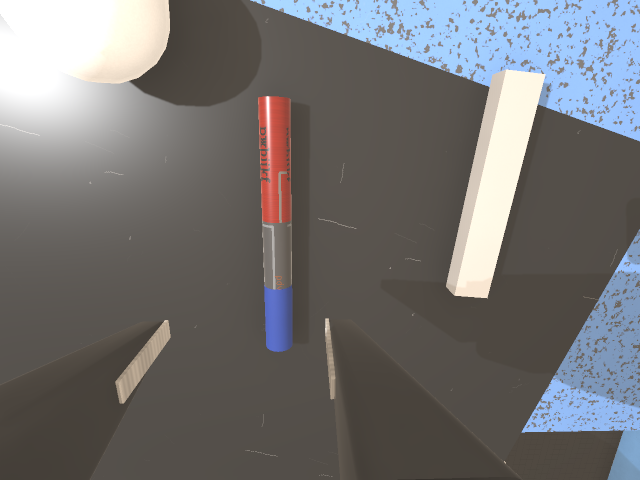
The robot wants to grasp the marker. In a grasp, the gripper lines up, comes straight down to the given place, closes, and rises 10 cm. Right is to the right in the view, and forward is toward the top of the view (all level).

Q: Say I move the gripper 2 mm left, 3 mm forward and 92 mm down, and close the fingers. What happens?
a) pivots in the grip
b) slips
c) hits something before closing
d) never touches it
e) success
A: e

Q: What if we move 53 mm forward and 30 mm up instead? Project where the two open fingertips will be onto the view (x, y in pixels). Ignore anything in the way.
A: [59, 142] and [334, 143]

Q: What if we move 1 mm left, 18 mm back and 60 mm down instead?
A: [221, 295] and [316, 294]
